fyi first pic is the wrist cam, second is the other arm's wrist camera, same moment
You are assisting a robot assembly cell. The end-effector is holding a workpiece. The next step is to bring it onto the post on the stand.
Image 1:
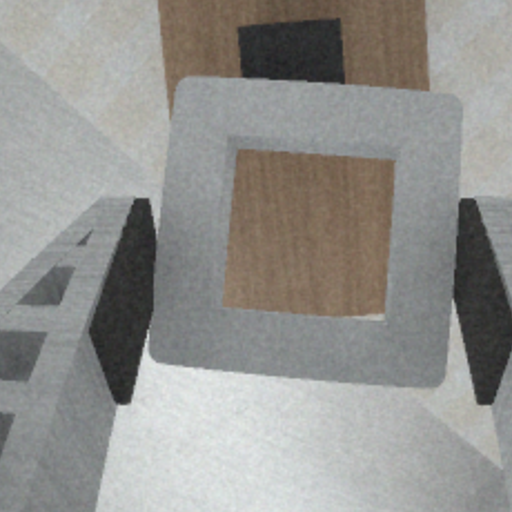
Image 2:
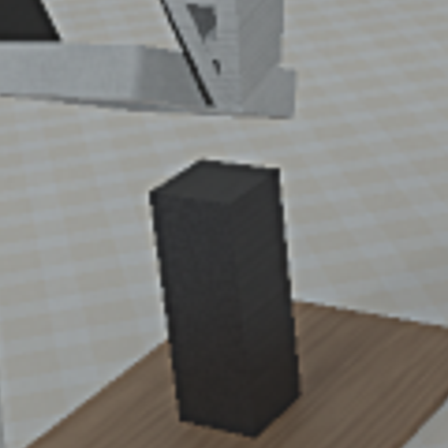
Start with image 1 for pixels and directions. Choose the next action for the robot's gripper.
Swing the workpiece's tail end 4 degrees right and 23 degrees down in the image, pivoting on its leading end. Turn it 9 degrees counterclockwise, as seen from its tail end. Shift the workpiece 2 mm left and 20 mm up in the image. Then guide it straight on.
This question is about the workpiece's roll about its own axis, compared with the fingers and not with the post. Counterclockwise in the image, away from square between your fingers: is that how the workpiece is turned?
No
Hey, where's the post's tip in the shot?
[292, 72]
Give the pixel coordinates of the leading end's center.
[309, 233]
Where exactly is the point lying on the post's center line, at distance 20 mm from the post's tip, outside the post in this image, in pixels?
[293, 80]
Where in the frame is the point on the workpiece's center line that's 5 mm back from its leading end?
[307, 229]
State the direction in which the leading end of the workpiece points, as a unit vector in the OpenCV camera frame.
[0.05, 0.08, 1.00]
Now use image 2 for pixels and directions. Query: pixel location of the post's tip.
[214, 180]
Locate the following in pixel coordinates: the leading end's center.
[133, 106]
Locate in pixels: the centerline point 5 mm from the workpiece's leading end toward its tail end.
[135, 73]
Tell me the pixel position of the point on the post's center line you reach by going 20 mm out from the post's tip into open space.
[201, 66]
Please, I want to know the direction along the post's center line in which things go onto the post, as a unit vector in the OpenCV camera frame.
[0.10, 0.91, 0.41]
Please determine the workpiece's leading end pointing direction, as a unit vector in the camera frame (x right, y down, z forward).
[-0.08, 1.00, 0.05]
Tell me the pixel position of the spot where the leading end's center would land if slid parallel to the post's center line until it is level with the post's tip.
[149, 225]
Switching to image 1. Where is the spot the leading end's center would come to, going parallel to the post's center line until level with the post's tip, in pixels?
[305, 195]
